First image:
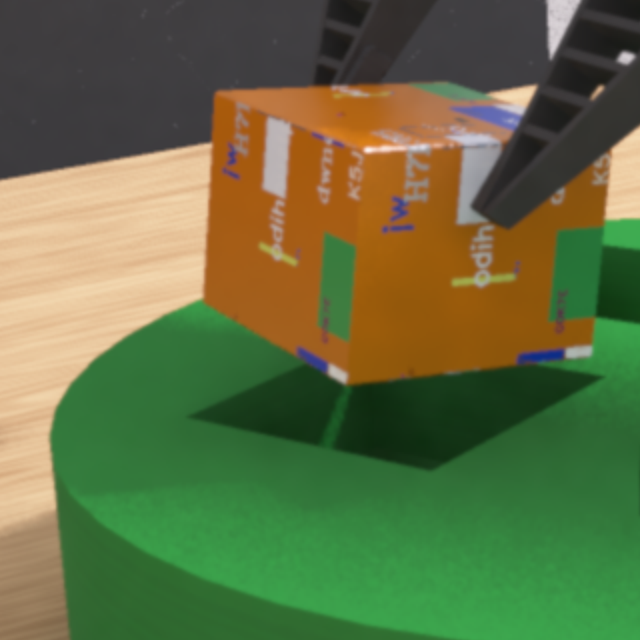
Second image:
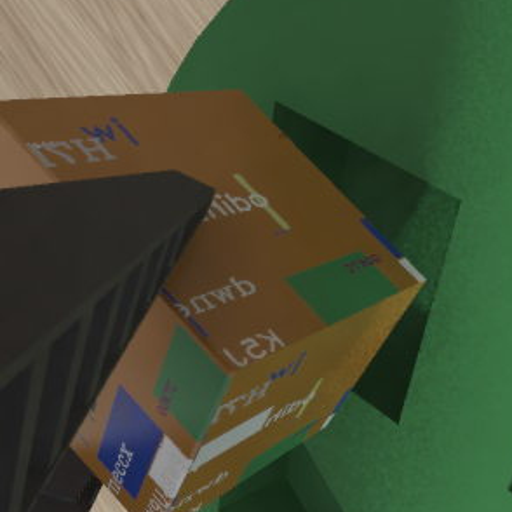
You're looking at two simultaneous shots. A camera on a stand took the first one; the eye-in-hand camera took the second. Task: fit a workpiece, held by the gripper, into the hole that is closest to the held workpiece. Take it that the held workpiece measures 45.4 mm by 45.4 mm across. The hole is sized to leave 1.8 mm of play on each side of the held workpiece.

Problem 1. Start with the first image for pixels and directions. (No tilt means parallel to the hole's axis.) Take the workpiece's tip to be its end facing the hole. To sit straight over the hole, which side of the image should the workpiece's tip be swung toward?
Right
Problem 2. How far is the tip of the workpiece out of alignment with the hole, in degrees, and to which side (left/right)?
8 degrees, left
